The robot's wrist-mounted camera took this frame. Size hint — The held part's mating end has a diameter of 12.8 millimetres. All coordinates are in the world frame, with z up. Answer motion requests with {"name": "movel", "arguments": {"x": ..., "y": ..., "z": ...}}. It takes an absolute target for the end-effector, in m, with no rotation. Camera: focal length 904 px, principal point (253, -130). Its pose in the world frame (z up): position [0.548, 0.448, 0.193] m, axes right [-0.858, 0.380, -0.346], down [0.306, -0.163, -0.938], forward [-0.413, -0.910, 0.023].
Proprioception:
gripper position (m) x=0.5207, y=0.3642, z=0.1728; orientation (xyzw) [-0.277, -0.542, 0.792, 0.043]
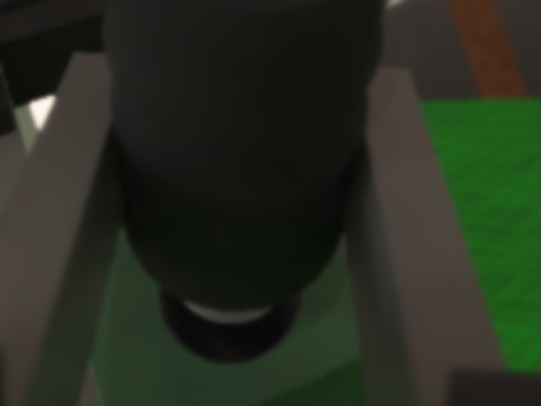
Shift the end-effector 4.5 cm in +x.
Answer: {"name": "movel", "arguments": {"x": 0.5657, "y": 0.3642, "z": 0.1728}}
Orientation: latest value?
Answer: [-0.277, -0.542, 0.792, 0.043]
